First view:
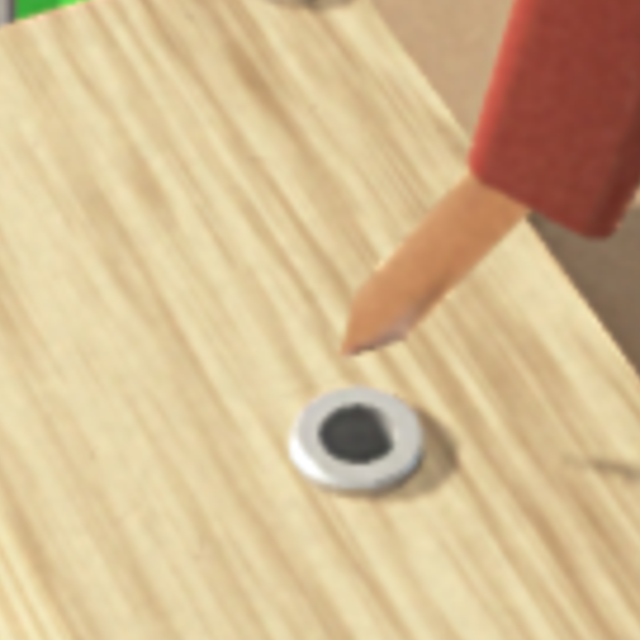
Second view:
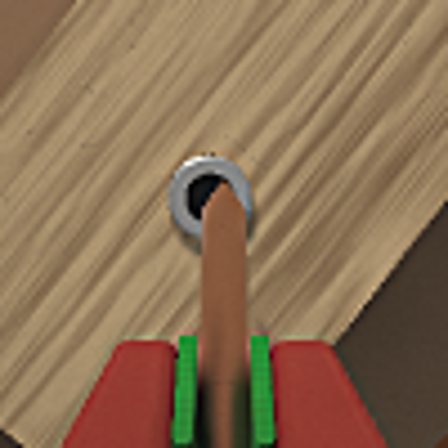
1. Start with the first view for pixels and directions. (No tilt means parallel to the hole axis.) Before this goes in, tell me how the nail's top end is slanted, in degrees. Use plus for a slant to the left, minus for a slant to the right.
-22°

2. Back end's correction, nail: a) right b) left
b

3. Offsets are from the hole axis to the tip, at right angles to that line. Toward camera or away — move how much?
1.7 mm toward the camera.

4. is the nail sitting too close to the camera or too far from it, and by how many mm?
too far from the camera, 1.7 mm

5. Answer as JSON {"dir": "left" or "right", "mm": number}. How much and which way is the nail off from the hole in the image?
{"dir": "left", "mm": 1.1}

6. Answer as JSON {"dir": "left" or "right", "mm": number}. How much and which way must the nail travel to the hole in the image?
{"dir": "right", "mm": 1.1}

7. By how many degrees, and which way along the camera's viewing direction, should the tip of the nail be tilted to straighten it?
16° toward the camera

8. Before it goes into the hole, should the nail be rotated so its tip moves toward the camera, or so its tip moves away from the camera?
It should be rotated so its tip moves toward the camera.

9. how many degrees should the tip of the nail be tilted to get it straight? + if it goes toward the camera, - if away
+16°
